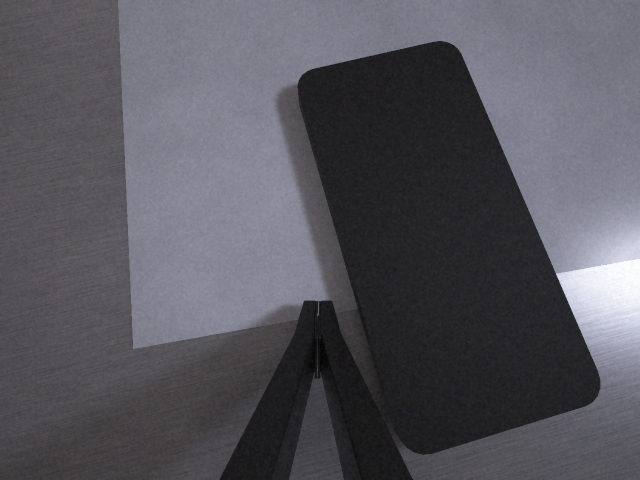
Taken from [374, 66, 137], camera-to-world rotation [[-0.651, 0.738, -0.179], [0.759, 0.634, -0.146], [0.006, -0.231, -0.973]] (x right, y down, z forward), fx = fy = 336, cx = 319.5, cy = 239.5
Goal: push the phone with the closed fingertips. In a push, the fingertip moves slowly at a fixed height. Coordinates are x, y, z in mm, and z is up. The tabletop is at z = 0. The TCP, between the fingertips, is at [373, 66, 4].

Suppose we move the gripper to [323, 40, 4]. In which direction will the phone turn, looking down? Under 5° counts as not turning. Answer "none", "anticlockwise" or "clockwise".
clockwise

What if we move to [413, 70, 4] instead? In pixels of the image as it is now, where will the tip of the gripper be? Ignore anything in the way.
[255, 410]

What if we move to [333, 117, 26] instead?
[522, 326]

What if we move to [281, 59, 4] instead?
[443, 143]
